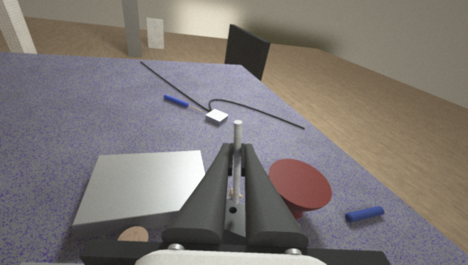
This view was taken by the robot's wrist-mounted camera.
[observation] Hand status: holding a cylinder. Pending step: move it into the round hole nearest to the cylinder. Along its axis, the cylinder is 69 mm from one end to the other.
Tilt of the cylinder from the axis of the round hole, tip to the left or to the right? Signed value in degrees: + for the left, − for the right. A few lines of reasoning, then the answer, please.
Tip at (235, 204)
50 mm back along its center line: (237, 149)
If it were straight, that would be at (237, 149)
The difference has a component of 0.0 px to the left
At about 1.64 px/mm, that's 0.0 / 1.64 = 0.0 mm
Its back end leans asin(0.0 / 50) = 0° that way
Answer: 0
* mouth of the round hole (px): (232, 210)
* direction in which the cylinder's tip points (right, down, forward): [-0.02, 0.86, 0.52]
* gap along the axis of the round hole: 8.3 mm
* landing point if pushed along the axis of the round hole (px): (235, 211)
